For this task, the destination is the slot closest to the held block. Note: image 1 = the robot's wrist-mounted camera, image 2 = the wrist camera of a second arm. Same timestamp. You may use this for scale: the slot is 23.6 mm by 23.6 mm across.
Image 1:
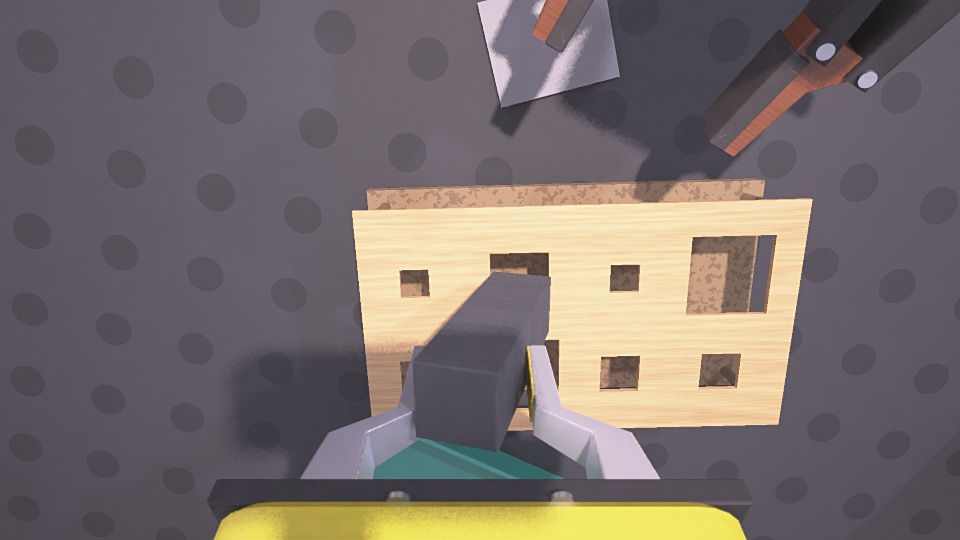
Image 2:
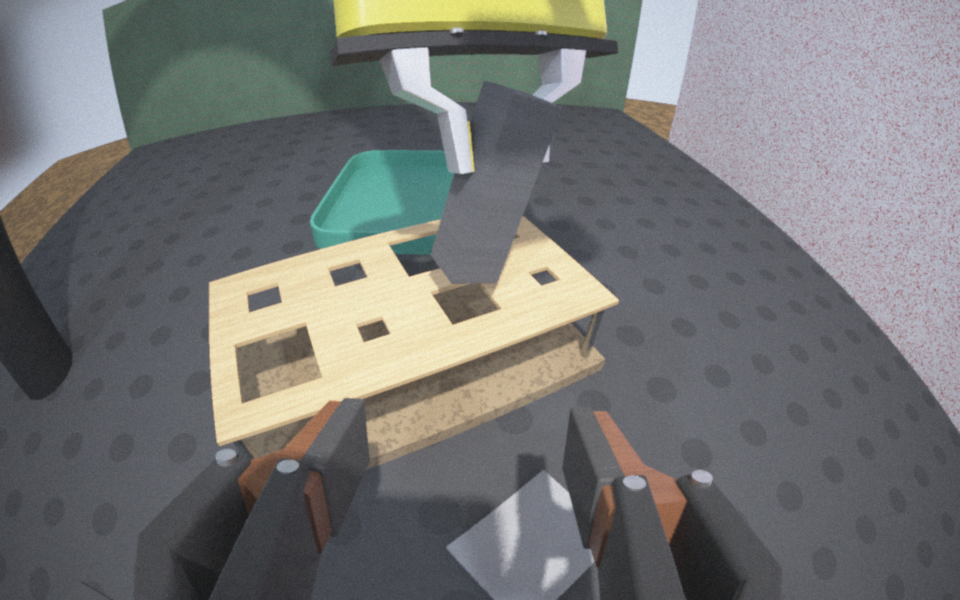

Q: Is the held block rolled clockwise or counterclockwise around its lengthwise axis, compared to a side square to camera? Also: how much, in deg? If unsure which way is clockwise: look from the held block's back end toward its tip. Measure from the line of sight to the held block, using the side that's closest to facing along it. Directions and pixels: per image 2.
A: counterclockwise, 34.6°
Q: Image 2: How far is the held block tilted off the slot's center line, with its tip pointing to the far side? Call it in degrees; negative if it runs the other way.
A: -8.6
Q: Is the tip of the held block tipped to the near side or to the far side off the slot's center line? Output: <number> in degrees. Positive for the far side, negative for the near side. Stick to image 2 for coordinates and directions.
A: -8.6
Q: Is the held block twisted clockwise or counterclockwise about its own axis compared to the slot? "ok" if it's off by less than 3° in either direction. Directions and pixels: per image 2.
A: ok
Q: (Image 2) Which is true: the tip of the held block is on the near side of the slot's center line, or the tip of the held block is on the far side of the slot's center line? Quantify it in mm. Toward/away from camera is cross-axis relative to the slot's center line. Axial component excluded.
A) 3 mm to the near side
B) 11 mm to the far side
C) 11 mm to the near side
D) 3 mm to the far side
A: D
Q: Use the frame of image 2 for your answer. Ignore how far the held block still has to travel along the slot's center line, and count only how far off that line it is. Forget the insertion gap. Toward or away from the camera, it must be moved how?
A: Toward the camera
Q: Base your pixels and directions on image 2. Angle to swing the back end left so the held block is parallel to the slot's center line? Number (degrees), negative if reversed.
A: 14.4
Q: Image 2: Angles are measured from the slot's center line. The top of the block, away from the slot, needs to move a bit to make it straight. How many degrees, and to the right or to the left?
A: 14.4° to the left
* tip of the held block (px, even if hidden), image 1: [521, 301]
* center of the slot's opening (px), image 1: [519, 281]
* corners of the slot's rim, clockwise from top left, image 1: [489, 253], [549, 252], [548, 308], [490, 309]
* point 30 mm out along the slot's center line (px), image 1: [525, 307]
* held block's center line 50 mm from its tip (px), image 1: [484, 359]
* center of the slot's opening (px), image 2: [465, 300]
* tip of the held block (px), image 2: [463, 270]
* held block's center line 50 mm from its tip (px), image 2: [500, 158]
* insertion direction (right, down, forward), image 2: [-0.06, 0.75, 0.66]
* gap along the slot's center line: 14 mm
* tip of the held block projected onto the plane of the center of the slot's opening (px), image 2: [462, 295]
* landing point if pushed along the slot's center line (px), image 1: [518, 289]
